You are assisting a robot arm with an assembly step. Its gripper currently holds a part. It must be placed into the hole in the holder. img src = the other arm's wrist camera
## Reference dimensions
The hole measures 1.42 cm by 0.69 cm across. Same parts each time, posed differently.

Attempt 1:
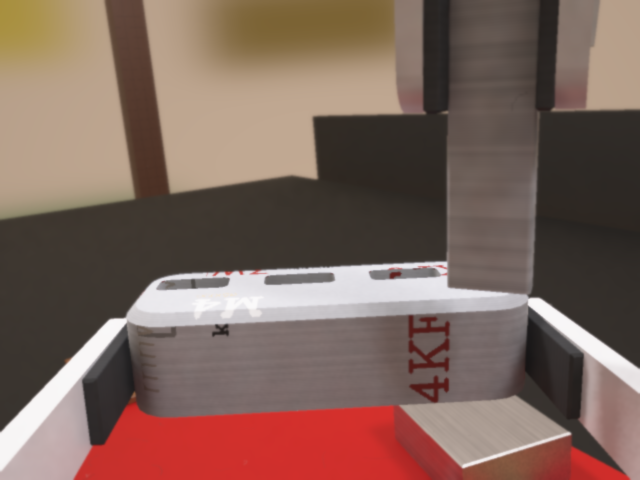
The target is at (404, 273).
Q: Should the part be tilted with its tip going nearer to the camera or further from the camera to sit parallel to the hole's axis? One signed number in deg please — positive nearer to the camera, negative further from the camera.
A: 1
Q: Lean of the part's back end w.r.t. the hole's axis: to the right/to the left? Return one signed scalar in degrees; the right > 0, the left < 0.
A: 0
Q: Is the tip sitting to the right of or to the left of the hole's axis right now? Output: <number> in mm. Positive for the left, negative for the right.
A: -14.7
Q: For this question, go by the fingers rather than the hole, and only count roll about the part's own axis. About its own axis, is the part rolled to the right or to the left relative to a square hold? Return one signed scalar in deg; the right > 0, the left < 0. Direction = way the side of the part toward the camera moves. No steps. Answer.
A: 0
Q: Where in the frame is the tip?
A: (489, 286)
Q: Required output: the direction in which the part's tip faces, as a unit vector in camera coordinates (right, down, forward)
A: [0.05, 0.97, 0.25]

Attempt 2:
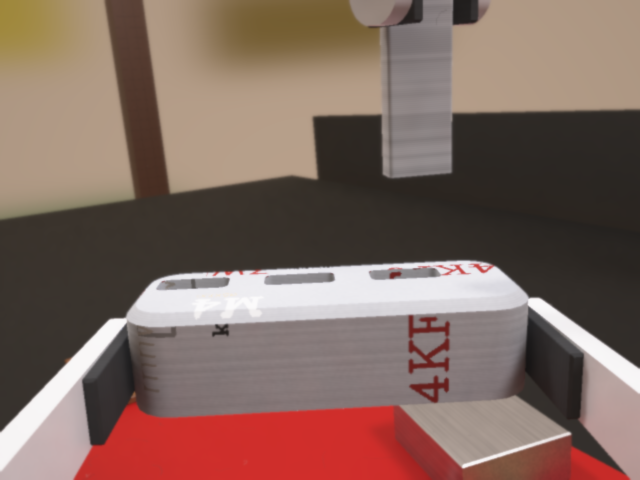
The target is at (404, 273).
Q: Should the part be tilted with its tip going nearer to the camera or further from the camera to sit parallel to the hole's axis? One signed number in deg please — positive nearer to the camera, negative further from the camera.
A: 2
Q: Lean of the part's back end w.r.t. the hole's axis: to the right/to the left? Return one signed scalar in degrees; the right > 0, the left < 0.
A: 0
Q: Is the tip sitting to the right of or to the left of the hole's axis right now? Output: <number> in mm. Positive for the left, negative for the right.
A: -2.5
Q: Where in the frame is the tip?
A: (416, 173)
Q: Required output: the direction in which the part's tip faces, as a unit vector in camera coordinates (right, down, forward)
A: [0.05, 0.96, 0.28]

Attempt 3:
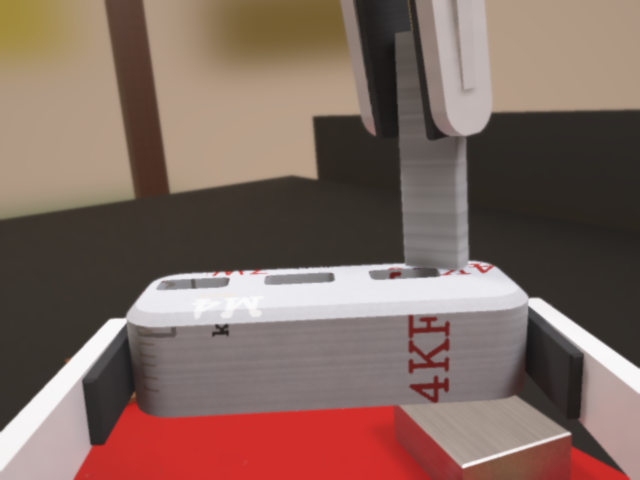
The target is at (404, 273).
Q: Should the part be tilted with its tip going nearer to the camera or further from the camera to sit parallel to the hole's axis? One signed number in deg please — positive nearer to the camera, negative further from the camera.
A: -1
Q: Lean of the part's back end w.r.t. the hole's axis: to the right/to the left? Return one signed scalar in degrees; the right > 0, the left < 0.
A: -2
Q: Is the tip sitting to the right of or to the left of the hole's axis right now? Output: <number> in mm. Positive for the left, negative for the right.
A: -6.5
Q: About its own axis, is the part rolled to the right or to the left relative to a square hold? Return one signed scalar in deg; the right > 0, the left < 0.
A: 24
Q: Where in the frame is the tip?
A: (436, 265)
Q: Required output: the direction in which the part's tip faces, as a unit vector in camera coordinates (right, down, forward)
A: [0.07, 0.98, 0.21]

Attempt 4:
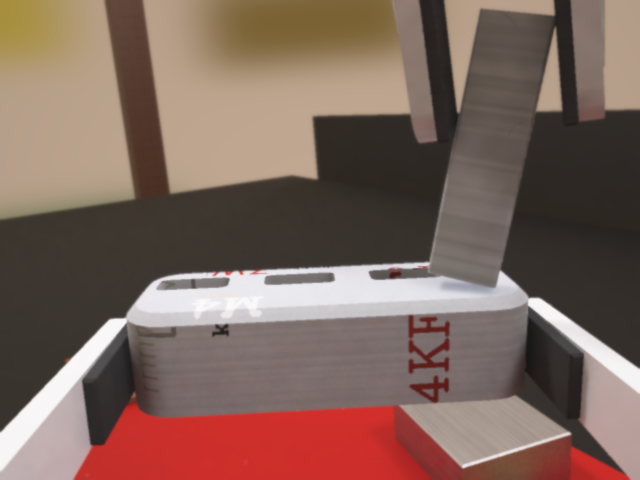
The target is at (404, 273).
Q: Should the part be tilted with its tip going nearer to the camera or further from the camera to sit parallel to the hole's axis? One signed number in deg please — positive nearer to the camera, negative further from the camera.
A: -2
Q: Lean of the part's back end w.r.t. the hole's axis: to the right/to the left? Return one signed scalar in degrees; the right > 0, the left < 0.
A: 10
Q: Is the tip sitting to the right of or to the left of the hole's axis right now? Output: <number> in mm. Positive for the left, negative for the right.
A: -11.0
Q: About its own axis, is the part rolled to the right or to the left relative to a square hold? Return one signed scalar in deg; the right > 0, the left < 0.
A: 1
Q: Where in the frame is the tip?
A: (462, 277)
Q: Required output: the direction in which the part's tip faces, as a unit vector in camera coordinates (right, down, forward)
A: [-0.15, 0.96, 0.23]
